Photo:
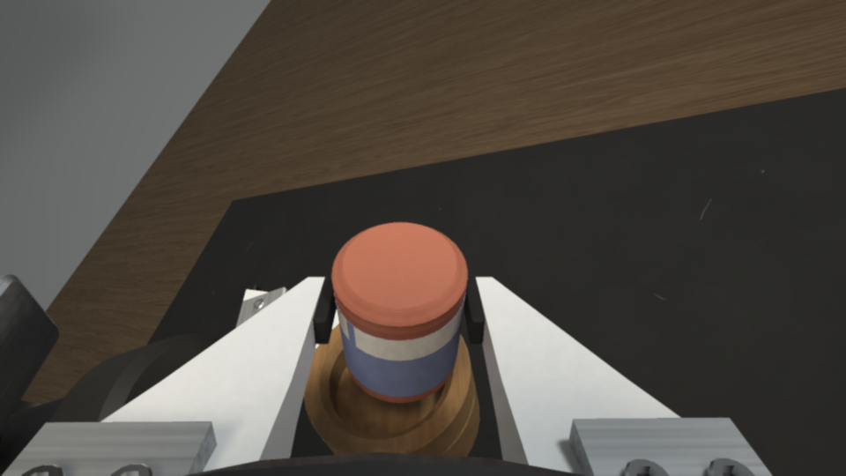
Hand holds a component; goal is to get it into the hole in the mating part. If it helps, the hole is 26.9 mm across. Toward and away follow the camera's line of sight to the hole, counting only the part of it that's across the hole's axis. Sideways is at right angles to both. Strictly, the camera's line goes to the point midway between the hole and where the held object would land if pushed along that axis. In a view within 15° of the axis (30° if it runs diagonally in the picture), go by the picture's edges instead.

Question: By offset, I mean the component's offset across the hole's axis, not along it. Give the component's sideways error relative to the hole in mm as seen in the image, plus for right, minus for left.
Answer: +4.5 mm

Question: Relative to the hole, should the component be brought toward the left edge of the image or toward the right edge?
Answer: It should be brought toward the left edge.

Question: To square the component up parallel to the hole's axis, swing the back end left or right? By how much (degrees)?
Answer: left, 10 deg

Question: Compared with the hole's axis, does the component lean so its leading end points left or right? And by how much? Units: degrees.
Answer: left, 10 deg

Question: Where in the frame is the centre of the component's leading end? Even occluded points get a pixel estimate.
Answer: (401, 355)

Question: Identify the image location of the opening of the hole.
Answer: (385, 371)

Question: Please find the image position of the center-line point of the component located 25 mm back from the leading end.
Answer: (400, 280)

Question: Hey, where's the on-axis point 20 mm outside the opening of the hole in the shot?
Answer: (362, 321)

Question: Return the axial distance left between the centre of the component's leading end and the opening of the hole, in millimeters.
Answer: 5.6 mm

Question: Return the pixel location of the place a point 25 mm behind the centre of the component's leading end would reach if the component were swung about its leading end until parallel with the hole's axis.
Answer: (373, 283)

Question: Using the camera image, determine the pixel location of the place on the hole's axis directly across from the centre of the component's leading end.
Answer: (379, 358)

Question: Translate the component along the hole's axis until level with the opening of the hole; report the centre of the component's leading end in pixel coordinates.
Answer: (406, 368)

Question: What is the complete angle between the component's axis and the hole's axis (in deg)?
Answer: 11 deg
